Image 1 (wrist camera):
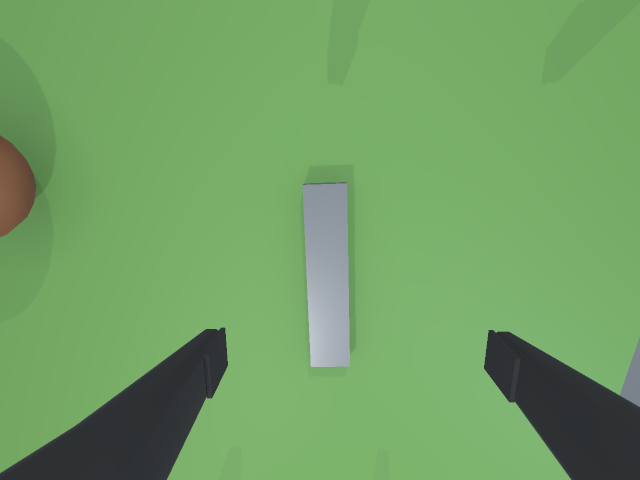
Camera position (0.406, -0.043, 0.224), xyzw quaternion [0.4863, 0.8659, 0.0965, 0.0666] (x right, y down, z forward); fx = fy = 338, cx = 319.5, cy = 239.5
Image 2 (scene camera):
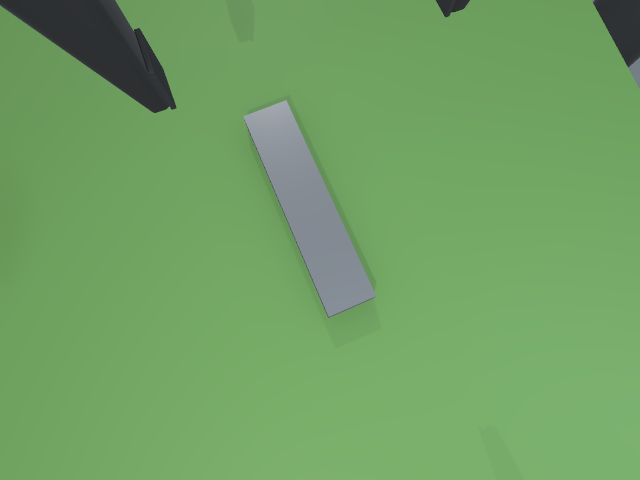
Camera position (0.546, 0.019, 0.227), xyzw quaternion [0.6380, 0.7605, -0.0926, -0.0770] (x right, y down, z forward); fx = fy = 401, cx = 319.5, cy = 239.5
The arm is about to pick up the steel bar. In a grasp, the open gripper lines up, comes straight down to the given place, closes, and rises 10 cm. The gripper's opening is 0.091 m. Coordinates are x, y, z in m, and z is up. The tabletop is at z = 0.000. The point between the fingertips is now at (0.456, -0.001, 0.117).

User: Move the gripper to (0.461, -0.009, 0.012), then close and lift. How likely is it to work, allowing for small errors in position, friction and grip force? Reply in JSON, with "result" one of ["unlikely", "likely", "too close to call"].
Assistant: {"result": "too close to call"}

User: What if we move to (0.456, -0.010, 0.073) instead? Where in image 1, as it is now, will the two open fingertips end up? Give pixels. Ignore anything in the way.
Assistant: (238, 288) and (428, 289)

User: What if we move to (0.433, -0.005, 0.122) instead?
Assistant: (244, 294) and (527, 296)

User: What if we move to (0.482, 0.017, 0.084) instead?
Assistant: (255, 368) and (449, 370)

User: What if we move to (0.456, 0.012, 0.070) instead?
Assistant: (278, 307) and (462, 308)
